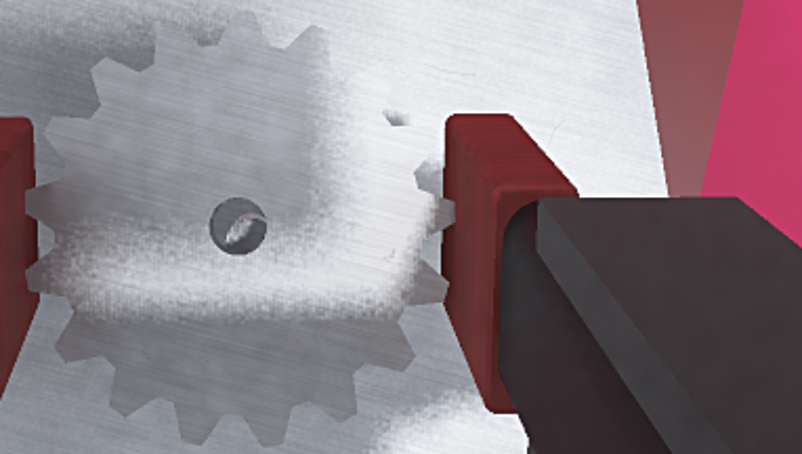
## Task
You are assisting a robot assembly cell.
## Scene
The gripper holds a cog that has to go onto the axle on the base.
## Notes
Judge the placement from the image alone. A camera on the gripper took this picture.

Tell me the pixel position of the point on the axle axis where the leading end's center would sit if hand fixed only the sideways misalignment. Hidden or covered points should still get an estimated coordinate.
(250, 243)
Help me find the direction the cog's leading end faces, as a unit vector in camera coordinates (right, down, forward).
[0.01, 0.10, 1.00]
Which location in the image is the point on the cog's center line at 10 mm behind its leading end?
(238, 226)
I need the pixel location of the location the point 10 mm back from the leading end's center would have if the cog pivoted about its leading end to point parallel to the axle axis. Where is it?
(239, 226)
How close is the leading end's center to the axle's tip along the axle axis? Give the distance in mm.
Unclear from nearly end-on: about 0 to 6 mm. A side view would settle it.
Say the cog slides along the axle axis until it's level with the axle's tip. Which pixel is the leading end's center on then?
(240, 224)
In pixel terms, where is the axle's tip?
(250, 243)
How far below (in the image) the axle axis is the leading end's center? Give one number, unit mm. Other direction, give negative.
-3
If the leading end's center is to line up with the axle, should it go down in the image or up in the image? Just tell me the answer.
down
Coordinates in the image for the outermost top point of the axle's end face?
(251, 218)
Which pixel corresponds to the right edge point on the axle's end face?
(276, 243)
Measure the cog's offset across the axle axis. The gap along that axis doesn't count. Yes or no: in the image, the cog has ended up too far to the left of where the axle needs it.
Yes
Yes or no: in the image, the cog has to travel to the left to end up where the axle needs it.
No
